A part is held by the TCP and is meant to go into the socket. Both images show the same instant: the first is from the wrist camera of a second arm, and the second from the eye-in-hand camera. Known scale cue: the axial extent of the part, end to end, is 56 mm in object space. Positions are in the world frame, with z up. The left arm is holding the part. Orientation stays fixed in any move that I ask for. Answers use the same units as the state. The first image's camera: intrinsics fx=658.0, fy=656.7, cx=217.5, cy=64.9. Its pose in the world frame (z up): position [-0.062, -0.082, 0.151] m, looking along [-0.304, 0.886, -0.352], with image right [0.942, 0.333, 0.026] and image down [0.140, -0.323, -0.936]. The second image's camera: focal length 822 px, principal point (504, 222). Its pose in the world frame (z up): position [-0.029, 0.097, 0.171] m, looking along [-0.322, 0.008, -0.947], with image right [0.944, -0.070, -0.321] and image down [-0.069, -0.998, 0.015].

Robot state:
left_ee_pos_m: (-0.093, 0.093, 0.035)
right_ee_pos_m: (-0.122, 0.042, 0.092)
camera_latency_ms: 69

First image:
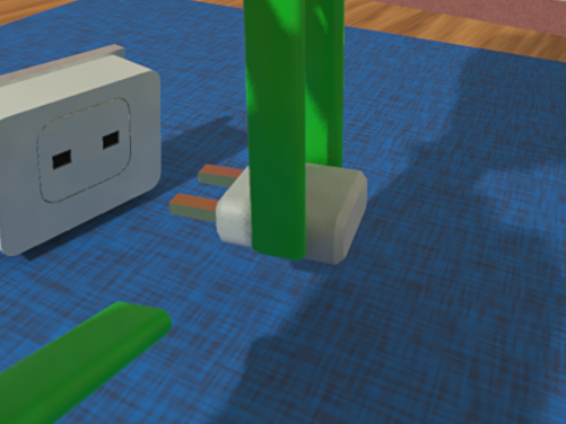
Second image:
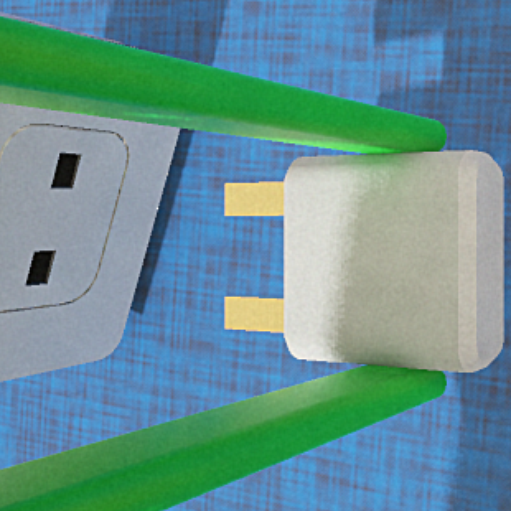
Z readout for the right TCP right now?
0.092
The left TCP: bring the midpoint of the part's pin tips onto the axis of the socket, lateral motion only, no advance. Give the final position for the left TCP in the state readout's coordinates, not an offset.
(-0.096, 0.085, 0.035)
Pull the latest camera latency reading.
69 ms
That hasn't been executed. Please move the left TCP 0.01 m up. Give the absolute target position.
(-0.093, 0.093, 0.045)
